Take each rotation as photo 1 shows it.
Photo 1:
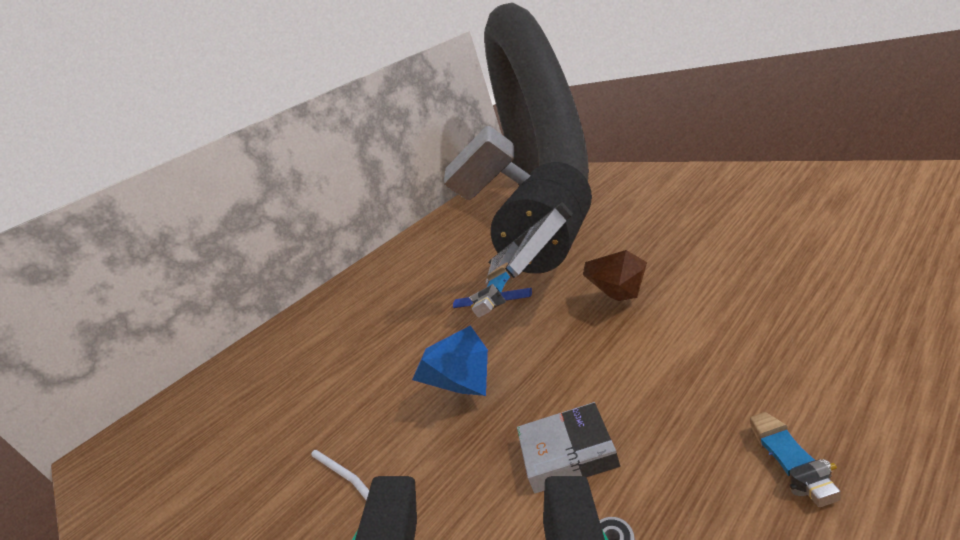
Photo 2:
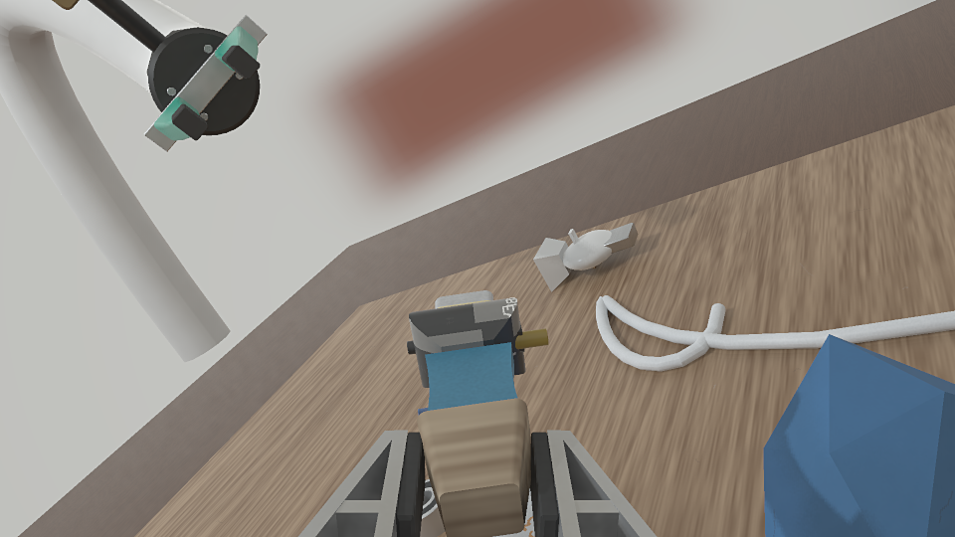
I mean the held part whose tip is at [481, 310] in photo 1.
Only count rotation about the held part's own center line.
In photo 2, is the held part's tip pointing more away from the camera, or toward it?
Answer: away
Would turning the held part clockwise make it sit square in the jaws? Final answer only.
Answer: no
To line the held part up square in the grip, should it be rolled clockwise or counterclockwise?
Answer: counterclockwise
